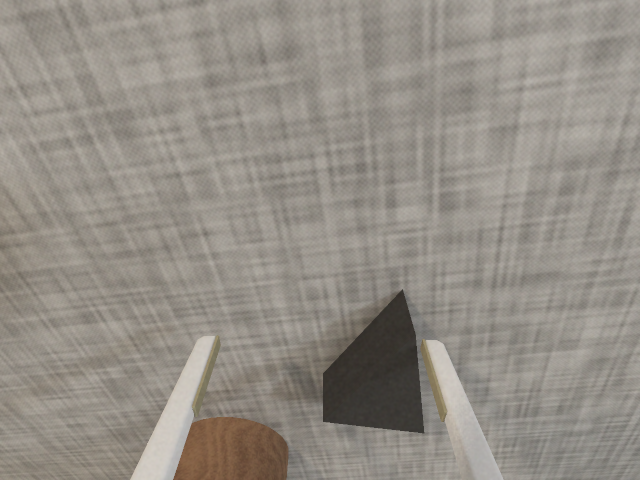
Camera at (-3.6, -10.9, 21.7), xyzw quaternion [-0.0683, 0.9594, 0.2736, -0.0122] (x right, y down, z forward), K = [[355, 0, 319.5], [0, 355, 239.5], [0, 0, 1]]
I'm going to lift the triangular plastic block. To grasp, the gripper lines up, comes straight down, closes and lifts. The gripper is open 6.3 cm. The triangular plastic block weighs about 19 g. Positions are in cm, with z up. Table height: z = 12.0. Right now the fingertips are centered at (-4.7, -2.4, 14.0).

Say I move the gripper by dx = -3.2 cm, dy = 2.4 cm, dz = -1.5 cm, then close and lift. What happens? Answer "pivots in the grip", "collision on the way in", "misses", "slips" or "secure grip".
secure grip

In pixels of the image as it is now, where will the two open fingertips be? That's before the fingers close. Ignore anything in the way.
(313, 361) and (474, 365)

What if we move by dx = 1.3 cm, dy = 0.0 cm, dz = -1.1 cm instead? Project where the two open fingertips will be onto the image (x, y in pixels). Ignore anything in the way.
(189, 310) and (375, 314)
